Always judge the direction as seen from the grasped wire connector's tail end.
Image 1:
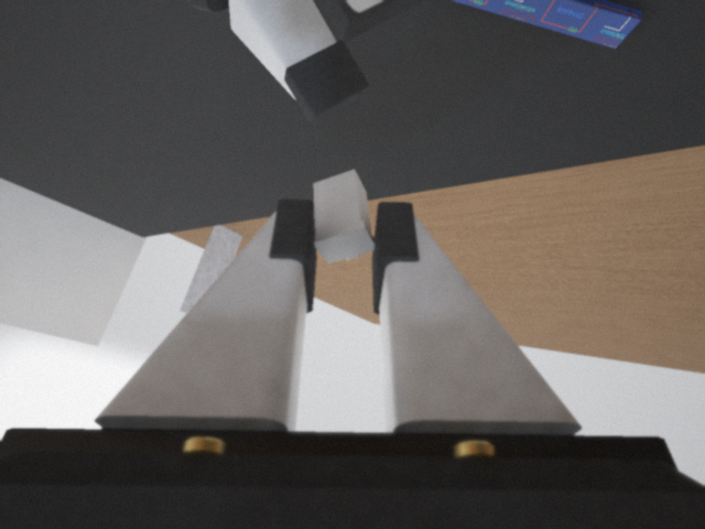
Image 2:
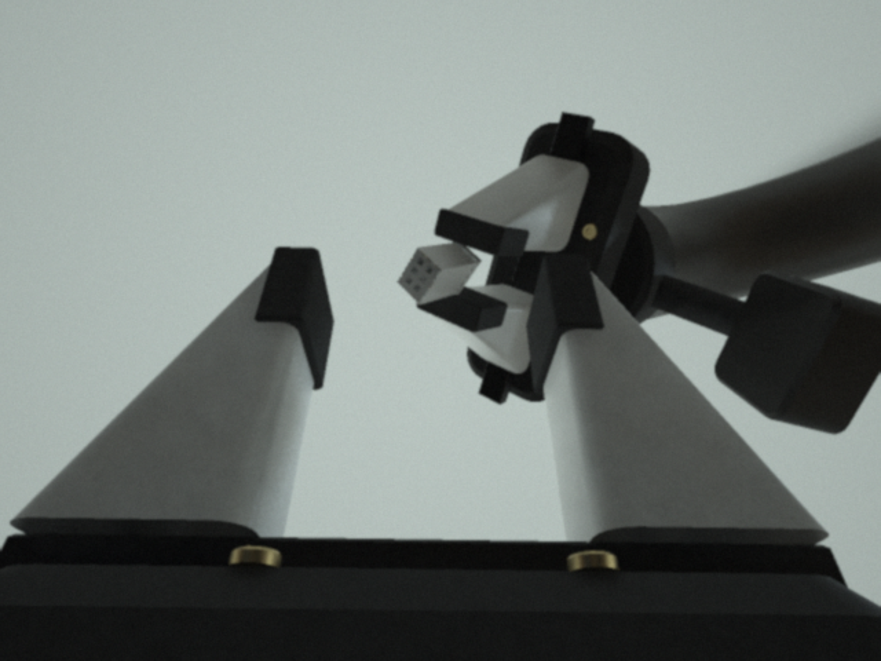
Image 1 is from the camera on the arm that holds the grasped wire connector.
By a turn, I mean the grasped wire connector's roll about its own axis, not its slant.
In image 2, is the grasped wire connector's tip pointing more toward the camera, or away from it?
toward
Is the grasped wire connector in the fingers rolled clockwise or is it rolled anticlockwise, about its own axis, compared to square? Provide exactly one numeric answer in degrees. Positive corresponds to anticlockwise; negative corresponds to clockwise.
23
